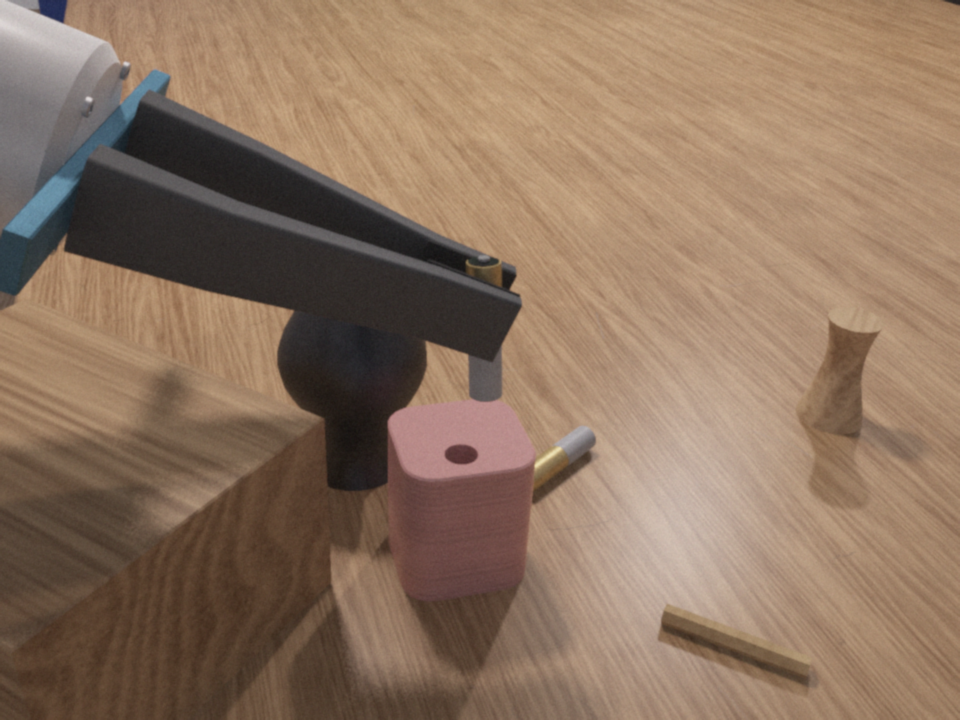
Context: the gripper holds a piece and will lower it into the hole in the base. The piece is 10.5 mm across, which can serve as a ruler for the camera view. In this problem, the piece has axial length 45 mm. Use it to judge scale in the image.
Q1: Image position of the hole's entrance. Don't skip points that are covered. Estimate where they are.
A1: (461, 454)
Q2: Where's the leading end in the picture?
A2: (485, 395)
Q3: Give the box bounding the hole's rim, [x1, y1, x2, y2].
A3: [444, 444, 478, 464]
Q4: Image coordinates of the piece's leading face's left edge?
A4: (469, 395)
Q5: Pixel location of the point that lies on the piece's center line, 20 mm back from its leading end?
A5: (484, 336)
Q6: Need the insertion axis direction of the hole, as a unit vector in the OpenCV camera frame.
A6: [-0.05, 0.86, 0.52]
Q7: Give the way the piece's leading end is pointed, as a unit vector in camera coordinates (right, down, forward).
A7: [0.02, 0.92, 0.40]
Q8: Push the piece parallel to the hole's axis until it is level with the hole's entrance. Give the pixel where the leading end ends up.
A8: (482, 459)
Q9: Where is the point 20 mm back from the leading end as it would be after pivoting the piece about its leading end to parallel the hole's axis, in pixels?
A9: (489, 340)
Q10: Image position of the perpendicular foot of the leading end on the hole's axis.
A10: (464, 390)
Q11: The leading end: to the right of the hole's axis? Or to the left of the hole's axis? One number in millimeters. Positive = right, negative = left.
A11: 6.9
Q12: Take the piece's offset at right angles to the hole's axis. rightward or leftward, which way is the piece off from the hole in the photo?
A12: rightward
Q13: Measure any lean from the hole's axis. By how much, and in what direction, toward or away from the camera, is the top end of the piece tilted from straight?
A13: 7° away from the camera
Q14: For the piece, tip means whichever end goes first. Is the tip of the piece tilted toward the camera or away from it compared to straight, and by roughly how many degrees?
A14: Toward the camera, 7°
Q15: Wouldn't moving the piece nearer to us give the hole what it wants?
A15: No
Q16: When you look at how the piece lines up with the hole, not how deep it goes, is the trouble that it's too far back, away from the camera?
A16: No
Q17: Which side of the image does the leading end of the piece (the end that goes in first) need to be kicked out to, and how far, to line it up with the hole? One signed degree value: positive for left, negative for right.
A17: 4°
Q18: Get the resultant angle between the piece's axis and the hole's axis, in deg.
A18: 8 degrees
